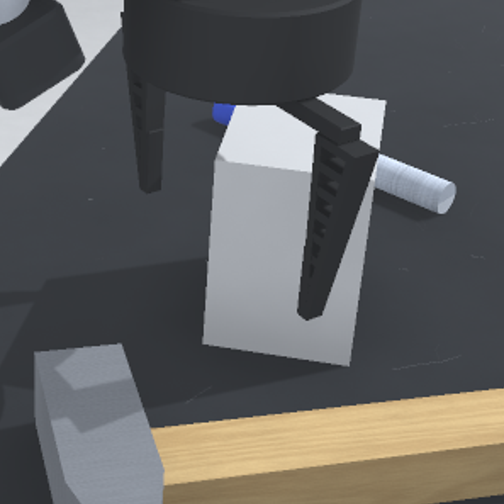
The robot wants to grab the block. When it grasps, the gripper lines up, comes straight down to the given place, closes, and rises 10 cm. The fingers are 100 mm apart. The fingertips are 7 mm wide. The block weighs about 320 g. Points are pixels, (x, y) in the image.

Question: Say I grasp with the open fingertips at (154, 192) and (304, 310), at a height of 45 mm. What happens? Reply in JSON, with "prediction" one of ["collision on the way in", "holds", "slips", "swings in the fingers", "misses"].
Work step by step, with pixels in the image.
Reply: Way in: clear.
The fingers overlap it by 38 mm from their tips.
They meet a corner or a slope.
That's too steep for friction to hold.
Answer: {"prediction": "slips"}
